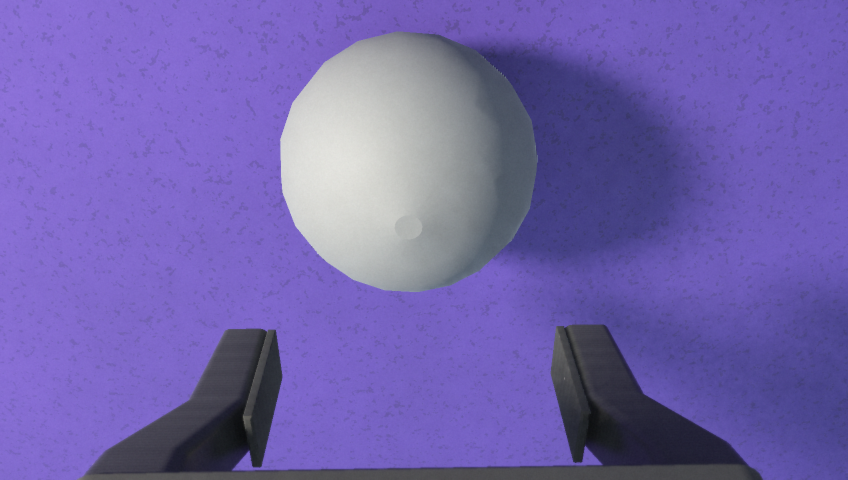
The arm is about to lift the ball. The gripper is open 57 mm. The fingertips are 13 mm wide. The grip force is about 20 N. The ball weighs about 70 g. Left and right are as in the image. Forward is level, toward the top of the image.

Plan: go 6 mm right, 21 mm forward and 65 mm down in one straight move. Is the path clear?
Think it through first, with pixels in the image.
Path of the gripper's tip: [416, 351] to [437, 136]
Height above the table: 69 mm to 5 mm
After 27 mm, a finger hits the ball at [301, 231].
Answer: No.
